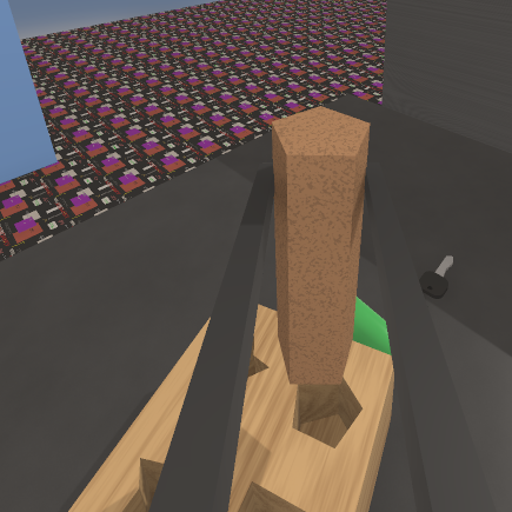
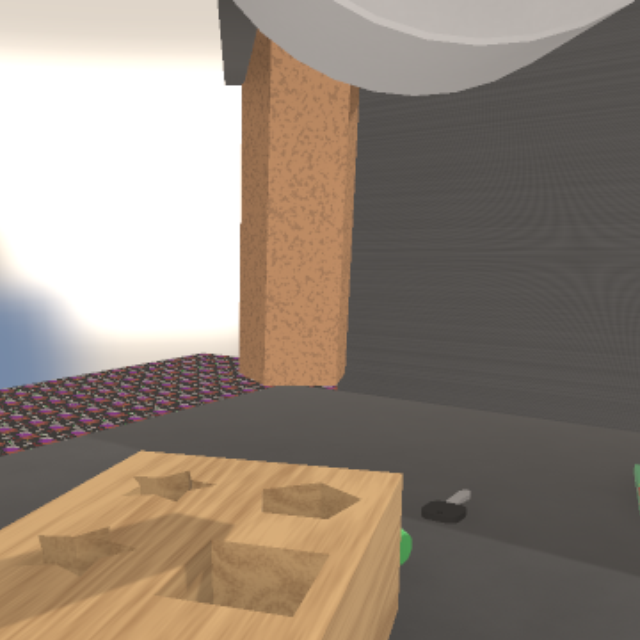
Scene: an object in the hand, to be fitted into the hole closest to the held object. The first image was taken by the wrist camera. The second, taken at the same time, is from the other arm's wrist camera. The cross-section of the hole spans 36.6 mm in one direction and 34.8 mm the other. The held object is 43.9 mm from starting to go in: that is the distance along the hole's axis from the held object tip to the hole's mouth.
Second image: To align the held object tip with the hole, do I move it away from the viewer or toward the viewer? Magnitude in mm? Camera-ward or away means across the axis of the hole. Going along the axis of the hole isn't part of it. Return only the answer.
away, 1.2 mm
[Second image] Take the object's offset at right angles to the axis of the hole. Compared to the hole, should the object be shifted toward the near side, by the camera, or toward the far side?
Toward the far side, 1.2 mm.
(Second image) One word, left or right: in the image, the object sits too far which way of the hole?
left
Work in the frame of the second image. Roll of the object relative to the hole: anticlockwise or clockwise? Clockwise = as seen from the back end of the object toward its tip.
anticlockwise
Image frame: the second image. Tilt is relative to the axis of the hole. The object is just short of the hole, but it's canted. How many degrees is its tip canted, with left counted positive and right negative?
+2.1°
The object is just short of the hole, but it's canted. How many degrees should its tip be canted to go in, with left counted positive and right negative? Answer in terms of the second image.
-2.1°
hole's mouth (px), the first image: [325, 405]
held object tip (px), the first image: [315, 349]
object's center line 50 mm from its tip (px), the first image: [317, 272]
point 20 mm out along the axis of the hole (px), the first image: [325, 380]
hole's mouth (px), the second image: [306, 499]
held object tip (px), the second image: [294, 376]
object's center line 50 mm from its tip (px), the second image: [299, 218]
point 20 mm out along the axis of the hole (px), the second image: [306, 444]
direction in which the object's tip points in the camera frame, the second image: [-0.02, 0.96, 0.26]
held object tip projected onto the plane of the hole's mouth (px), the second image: [294, 501]
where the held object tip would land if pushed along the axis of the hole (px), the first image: [317, 406]
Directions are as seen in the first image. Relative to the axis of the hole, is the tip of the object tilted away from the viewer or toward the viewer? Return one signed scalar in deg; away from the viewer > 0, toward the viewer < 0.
1.0
